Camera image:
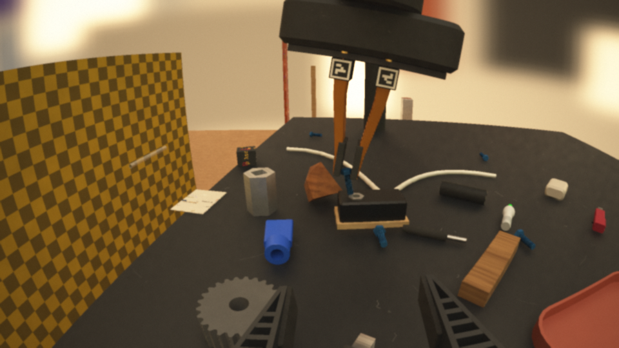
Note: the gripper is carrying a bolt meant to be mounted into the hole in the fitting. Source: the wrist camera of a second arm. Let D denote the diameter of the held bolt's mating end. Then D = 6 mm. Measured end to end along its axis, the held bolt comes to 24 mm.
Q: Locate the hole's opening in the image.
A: (356, 195)
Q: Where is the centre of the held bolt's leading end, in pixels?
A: (350, 193)
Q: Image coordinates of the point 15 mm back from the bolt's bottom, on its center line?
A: (347, 178)
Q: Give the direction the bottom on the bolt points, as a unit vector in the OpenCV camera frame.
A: [0.21, 0.93, 0.29]
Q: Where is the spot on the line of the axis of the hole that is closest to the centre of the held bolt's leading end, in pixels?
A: (356, 195)
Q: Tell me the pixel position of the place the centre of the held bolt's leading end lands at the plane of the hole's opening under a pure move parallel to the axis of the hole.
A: (350, 194)
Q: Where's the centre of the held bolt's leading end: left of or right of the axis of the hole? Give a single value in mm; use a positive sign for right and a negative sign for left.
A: -5.3
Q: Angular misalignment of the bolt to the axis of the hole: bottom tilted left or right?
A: right
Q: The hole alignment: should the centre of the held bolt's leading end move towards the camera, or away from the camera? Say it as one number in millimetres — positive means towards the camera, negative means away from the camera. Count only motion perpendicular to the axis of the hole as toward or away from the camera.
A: 2.8
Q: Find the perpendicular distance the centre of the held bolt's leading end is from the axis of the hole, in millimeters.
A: 6.0
